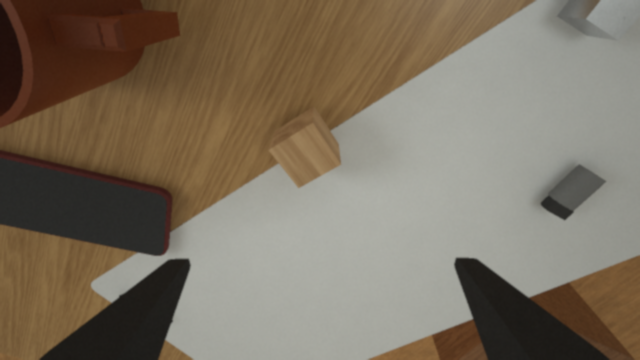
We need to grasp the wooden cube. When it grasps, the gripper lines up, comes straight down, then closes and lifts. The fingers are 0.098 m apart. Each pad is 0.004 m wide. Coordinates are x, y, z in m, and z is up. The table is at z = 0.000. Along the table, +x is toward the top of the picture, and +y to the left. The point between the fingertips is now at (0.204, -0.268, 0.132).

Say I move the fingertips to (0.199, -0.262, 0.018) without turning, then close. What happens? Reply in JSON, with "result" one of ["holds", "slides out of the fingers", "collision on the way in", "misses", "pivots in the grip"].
{"result": "holds"}
